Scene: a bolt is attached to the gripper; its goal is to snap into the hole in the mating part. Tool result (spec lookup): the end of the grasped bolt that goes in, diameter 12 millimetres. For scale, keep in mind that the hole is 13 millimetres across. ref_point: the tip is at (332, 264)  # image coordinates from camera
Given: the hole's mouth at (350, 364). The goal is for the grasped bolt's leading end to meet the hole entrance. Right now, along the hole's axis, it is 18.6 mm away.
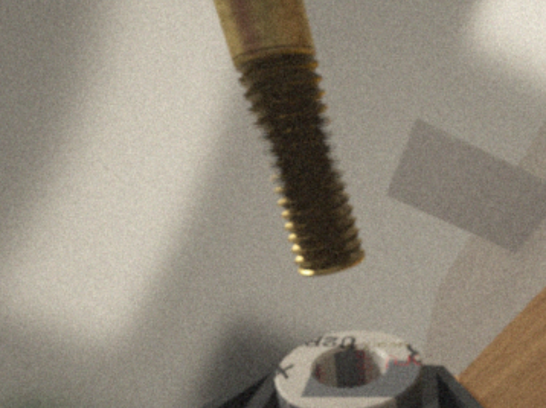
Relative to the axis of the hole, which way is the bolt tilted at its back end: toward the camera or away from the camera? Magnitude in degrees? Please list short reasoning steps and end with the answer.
If it were straight, the bolt would be seen about 71° from end-on
It's seen about 75° from end-on
Its back end leans 75 - 71 = 4° away from the camera, so its tip points toward the camera
Answer: 4 deg away

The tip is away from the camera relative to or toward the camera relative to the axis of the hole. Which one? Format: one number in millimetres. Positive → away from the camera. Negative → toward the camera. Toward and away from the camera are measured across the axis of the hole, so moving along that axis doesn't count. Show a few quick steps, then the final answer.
Tip at (332, 264), hole at (350, 364)
Gap along the axis ≈ 18.6 mm
Pushed straight in, it lands at (341, 357)
Its miss has a component of 7.9 px away from the camera
Scale that way ≈ 2.91 px/mm
Offset = 7.9 / 2.91 = 2.7 mm
Answer: 2.7

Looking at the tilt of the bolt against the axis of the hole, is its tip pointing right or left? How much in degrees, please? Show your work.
Tip at (332, 264)
30 mm back along its center line: (278, 68)
If it were straight, that would be at (313, 63)
The difference has a component of 36.5 px left
At about 7.32 px/mm, that's 36.5 / 7.32 = 5.0 mm
Its back end leans asin(5.0 / 30) = 10° that way, so its tip points right
Answer: 10 deg right
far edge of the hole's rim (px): (348, 346)
